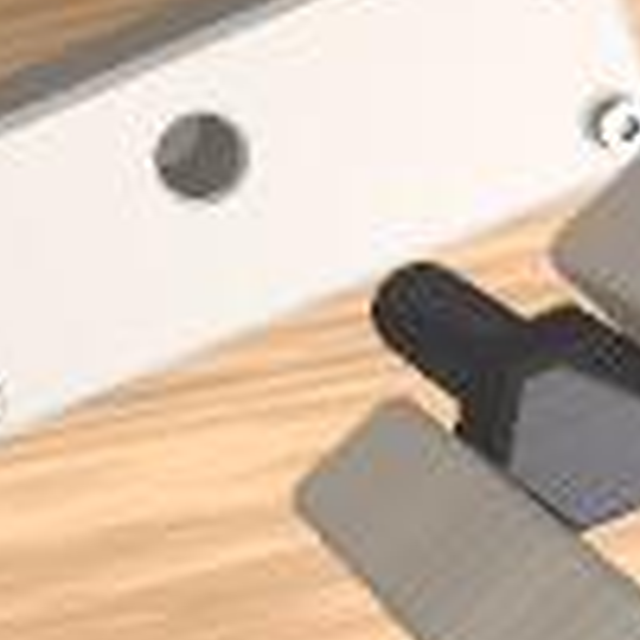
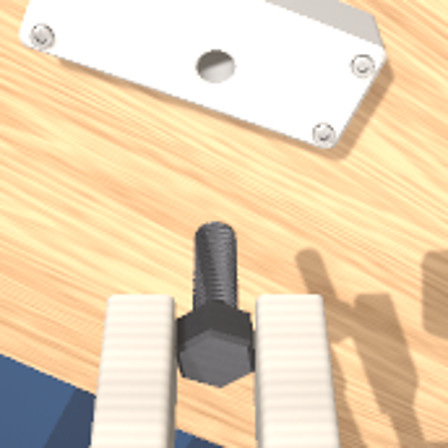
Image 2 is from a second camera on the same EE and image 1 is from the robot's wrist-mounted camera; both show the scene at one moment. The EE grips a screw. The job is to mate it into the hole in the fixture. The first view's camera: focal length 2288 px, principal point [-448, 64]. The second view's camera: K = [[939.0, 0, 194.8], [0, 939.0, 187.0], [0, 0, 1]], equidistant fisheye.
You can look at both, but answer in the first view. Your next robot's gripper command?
It's lined up and straight, so push it straight in.
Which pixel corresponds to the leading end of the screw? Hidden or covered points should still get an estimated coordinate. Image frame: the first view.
[419, 308]
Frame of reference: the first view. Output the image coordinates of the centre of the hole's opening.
[200, 157]
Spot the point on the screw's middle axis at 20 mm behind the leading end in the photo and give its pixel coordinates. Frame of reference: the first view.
[524, 383]
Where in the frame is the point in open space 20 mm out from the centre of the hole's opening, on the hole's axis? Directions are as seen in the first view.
[257, 197]
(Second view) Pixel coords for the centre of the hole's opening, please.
[216, 69]
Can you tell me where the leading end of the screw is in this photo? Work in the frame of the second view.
[215, 236]
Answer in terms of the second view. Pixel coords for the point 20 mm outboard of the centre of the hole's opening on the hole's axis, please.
[216, 114]
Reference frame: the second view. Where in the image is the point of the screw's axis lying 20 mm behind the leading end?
[215, 312]
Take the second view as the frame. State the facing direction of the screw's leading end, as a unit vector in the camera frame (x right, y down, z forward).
[0.01, -0.61, 0.79]
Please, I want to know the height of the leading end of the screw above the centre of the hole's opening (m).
0.0616 m
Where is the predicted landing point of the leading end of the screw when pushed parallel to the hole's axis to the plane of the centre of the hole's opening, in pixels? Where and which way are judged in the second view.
[215, 69]
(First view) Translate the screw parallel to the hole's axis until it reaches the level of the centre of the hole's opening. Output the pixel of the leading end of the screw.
[200, 156]
